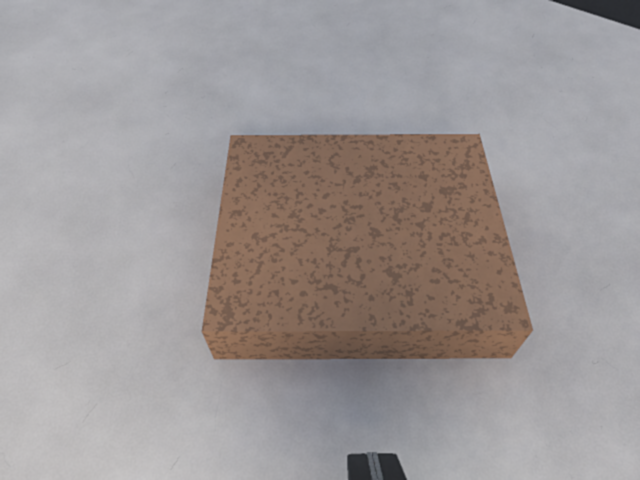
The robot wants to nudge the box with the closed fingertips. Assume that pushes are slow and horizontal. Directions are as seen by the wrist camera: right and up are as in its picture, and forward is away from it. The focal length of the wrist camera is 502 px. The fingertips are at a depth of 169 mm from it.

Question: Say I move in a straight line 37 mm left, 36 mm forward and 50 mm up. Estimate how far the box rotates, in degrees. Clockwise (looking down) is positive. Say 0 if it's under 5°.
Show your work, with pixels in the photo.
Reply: The push goes from [371, 459] to [271, 298].
In the photo, it goes mostly up.
The center of mass is at [358, 236].
The push's line passes left of the center of mass.
Pushing up, left of the center of mass, turns it clockwise.
Answer: 15

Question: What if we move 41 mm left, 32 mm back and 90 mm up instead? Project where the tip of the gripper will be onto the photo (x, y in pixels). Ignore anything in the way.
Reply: [231, 181]

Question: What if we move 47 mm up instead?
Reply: [371, 318]

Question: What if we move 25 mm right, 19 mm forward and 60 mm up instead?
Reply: [434, 275]
